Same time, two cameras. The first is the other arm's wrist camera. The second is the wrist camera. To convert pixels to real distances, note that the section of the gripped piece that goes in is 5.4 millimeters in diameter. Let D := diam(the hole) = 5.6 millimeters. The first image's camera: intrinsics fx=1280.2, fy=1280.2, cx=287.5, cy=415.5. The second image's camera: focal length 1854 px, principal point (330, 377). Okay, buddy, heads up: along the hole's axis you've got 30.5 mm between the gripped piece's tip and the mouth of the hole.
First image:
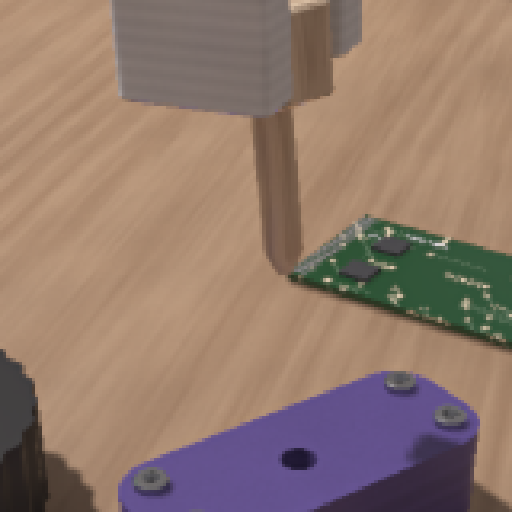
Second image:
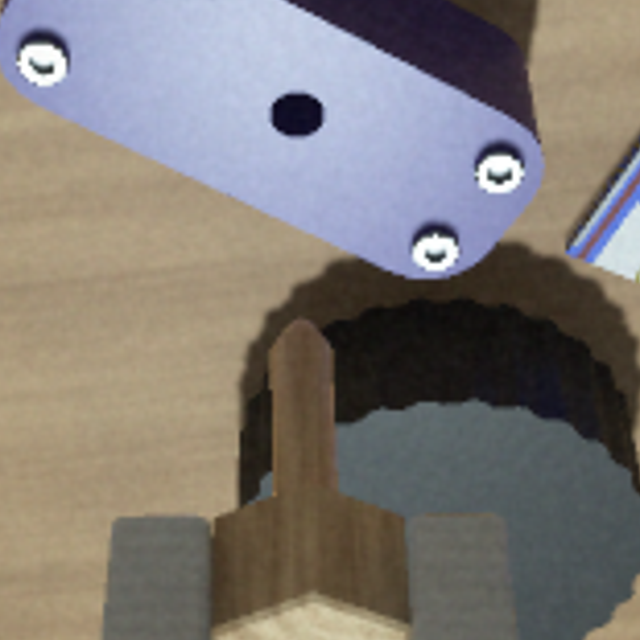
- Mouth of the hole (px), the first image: (298, 459)
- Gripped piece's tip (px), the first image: (285, 271)
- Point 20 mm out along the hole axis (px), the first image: (301, 342)
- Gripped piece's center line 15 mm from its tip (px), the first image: (276, 166)
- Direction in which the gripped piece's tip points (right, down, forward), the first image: [0.07, 0.83, 0.55]
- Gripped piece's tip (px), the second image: (300, 327)
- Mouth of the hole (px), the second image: (297, 115)
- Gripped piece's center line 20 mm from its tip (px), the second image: (306, 499)
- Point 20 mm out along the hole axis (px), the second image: (297, 234)
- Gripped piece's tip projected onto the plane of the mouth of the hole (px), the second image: (300, 135)
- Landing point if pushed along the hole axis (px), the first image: (282, 456)

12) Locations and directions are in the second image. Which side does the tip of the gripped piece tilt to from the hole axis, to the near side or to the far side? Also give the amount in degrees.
5 degrees to the near side

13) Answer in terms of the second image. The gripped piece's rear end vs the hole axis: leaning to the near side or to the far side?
Far side

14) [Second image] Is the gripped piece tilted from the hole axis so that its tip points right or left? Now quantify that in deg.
1 degree left

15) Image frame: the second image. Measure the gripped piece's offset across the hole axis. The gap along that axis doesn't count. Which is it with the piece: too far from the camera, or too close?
Too far from the camera, 2.4 mm.

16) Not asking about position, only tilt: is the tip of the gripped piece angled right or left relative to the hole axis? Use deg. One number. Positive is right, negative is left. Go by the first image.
5

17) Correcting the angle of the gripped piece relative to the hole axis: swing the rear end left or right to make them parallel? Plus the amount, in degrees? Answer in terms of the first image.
5 degrees right
